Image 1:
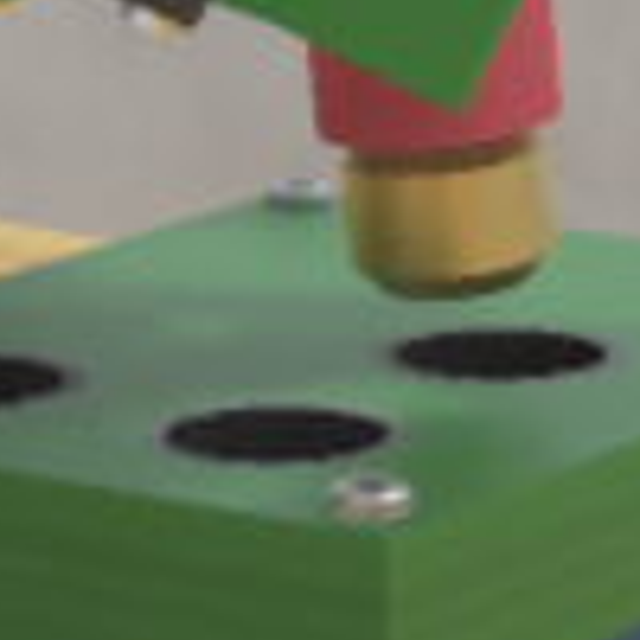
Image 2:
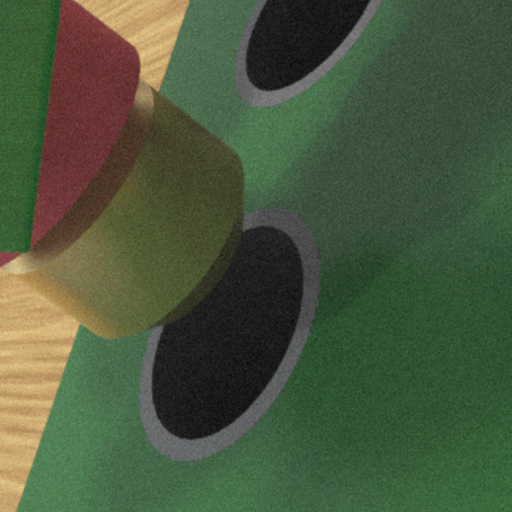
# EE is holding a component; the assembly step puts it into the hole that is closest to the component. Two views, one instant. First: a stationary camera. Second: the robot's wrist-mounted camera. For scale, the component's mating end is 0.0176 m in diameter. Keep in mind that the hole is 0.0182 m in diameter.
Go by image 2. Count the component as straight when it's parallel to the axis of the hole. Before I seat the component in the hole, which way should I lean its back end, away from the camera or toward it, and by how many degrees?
Away from the camera, by 2 degrees.

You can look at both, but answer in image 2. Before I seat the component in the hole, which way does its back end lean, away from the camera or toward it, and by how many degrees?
Toward the camera, by 2 degrees.

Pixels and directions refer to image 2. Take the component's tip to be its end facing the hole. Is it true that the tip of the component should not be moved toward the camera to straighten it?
No

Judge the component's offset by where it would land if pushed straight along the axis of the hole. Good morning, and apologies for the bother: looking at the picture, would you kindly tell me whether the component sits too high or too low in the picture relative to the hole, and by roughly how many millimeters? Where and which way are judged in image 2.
Too high, by 3.4 mm

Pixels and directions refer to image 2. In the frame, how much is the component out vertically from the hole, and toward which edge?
3.4 mm, toward the top edge

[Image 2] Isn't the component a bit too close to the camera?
Yes

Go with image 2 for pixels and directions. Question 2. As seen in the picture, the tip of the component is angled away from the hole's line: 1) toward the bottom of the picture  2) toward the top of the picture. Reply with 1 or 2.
1

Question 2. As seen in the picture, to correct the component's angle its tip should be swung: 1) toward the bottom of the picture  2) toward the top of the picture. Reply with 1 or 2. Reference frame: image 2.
2
